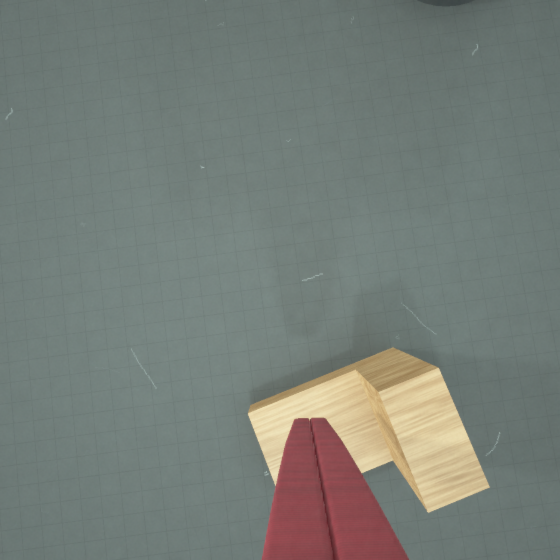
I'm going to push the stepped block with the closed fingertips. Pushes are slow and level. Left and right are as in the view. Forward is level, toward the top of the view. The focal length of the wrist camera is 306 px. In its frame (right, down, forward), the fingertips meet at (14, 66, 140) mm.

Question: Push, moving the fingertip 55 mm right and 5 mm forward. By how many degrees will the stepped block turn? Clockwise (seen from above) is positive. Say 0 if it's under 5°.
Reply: 27

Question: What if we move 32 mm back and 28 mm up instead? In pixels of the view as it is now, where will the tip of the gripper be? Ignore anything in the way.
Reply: (316, 546)

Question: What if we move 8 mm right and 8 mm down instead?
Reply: (324, 417)

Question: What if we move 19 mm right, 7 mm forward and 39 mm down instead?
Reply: (336, 385)

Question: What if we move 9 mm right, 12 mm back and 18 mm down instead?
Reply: (323, 433)

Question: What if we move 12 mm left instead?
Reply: (283, 423)

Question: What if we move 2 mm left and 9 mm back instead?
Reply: (306, 444)

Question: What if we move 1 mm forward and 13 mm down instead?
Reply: (307, 411)

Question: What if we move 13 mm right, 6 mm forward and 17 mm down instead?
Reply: (331, 398)
